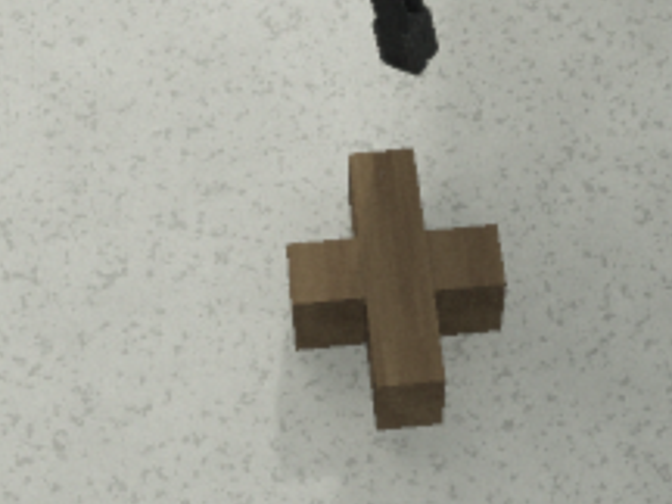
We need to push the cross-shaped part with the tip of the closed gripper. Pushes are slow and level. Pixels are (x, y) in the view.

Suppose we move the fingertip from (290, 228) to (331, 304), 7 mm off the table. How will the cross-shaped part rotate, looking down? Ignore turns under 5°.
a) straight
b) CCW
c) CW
b

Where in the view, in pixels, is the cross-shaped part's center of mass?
(395, 288)

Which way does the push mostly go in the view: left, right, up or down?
down
